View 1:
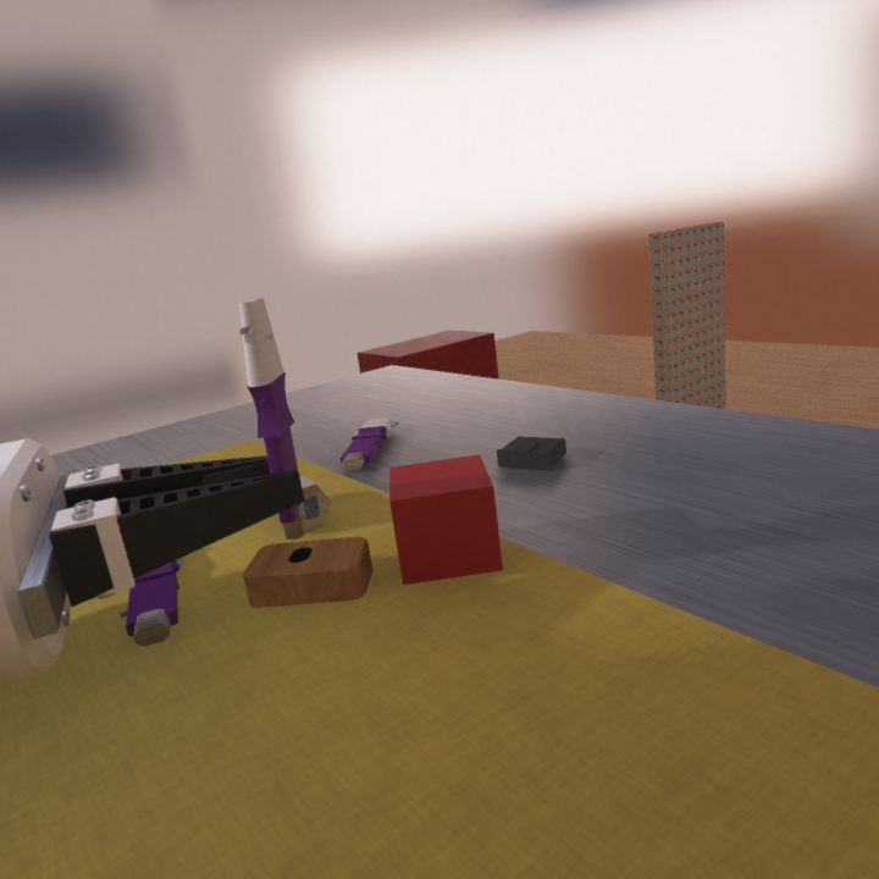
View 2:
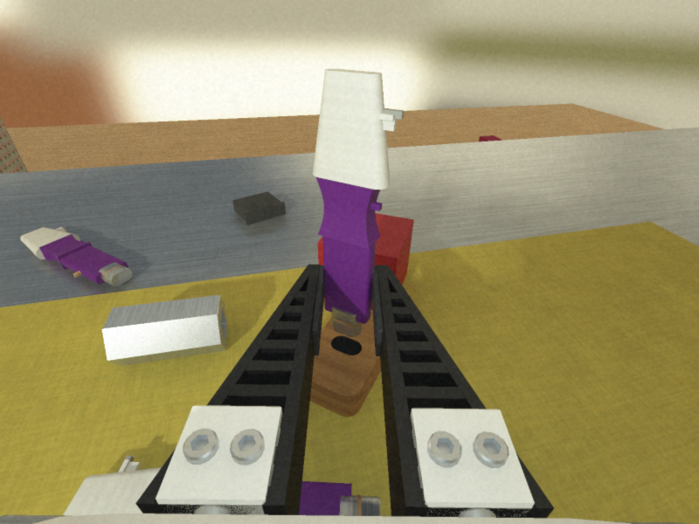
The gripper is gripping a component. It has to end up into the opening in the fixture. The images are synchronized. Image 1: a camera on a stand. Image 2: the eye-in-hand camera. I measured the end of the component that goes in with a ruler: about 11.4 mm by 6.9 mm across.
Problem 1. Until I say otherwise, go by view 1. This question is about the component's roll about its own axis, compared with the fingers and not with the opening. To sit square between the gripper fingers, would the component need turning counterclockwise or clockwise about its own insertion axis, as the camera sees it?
Counterclockwise
